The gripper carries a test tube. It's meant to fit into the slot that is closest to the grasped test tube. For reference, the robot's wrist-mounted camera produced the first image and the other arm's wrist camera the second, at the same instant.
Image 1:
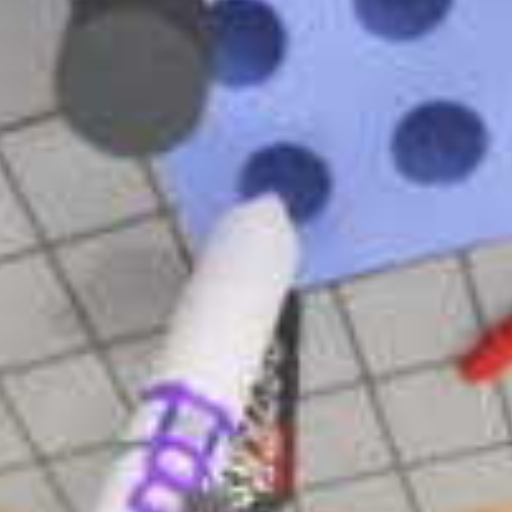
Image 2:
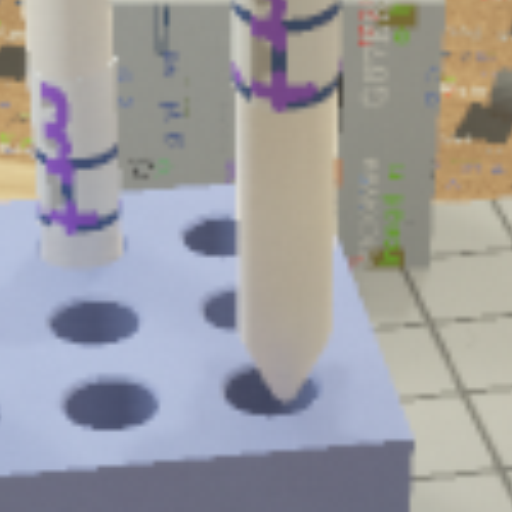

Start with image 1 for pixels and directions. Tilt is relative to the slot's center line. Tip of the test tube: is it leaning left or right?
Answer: Right.
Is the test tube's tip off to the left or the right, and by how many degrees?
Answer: The right, 10°
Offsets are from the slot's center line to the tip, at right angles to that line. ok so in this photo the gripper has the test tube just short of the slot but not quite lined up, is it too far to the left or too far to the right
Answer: too far to the left
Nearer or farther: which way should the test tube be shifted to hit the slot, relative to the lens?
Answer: Nearer
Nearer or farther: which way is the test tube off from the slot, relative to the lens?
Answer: Farther
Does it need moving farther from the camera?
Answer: No.
